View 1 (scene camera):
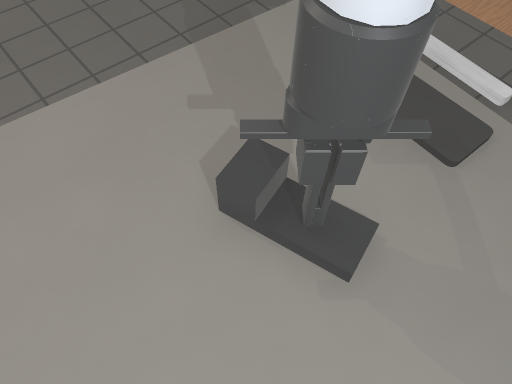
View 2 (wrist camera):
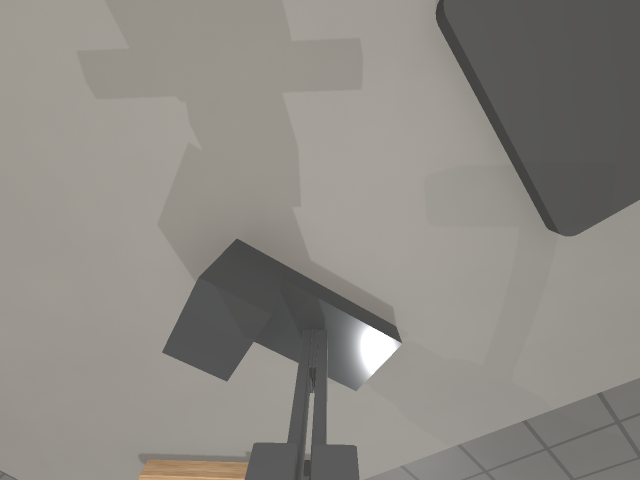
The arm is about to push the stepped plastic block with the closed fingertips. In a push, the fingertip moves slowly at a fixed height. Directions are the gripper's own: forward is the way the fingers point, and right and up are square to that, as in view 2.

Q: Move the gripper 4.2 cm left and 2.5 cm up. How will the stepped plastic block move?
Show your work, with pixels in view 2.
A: The push goes from (315, 341) to (243, 307).
In view 2, it goes mostly left.
The center of mass is at (276, 317). Projected to the push's height, it's at (275, 321).
The push's line passes through the center of mass.
Pushing left, through the center of mass, slides it with almost no turn.
Answer: It slides along with almost no turn.

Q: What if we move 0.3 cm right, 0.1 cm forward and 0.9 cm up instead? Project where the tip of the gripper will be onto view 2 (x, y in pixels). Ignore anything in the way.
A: (320, 327)

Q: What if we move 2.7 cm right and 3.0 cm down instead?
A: (357, 377)
